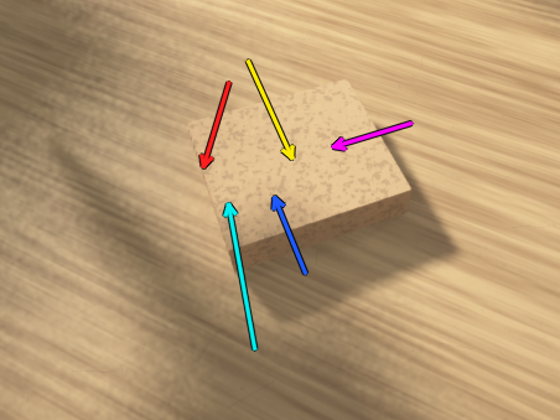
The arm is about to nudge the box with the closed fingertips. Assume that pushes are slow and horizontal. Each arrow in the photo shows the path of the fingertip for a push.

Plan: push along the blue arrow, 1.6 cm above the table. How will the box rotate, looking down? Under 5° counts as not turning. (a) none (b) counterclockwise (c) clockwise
c

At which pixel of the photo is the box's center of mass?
[295, 167]

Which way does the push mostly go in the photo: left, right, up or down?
up

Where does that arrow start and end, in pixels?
From [305, 273] to [274, 197]
